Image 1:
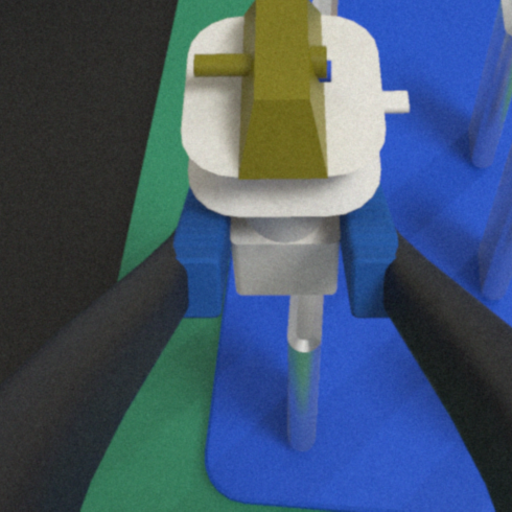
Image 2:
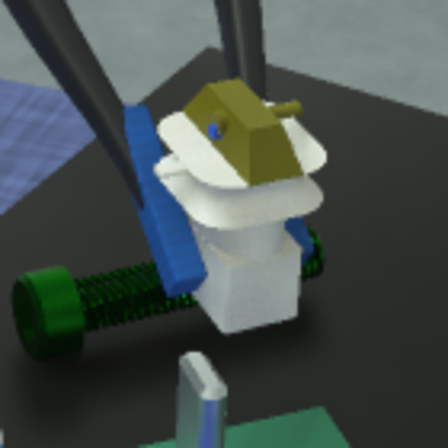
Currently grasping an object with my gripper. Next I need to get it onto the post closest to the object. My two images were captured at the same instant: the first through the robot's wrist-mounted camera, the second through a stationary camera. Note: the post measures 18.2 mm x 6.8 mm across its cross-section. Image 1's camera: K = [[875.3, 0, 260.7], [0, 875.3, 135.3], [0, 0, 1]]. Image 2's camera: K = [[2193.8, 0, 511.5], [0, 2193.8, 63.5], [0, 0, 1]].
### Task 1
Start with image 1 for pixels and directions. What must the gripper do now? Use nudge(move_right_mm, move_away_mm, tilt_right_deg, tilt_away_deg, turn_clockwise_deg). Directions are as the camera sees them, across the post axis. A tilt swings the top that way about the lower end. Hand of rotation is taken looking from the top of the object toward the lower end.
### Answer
nudge(4.1, -4.3, 0, 0, 4)

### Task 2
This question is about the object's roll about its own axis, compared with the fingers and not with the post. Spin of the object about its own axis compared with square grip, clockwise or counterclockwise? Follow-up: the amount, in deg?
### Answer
0°

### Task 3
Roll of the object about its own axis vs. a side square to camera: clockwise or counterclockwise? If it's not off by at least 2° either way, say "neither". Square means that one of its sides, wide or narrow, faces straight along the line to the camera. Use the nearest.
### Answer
neither

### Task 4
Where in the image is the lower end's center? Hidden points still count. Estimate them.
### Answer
[285, 226]

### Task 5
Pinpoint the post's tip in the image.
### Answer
[306, 307]

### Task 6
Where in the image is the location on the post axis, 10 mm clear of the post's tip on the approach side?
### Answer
[306, 282]

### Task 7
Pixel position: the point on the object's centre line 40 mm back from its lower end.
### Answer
[282, 80]

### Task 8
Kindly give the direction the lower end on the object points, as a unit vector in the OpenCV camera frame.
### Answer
[0.03, 0.63, 0.78]

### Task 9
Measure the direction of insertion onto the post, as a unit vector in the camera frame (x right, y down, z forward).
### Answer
[0.03, 0.63, 0.78]

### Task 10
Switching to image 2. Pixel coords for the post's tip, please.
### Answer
[203, 370]

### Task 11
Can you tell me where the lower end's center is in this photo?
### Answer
[232, 290]

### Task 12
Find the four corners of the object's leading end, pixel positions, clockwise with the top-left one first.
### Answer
[168, 265], [240, 248], [298, 317], [224, 335]

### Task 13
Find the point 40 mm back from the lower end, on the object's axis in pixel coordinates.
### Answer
[242, 133]

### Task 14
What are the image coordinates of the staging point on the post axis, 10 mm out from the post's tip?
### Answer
[205, 333]

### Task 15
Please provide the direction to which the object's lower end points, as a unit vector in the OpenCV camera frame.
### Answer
[-0.11, 0.88, 0.47]

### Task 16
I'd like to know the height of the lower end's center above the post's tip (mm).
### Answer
23.2 mm

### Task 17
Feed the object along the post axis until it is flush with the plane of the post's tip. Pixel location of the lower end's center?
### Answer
[228, 376]

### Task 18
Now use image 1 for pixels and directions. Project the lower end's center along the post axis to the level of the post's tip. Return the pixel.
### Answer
[286, 287]
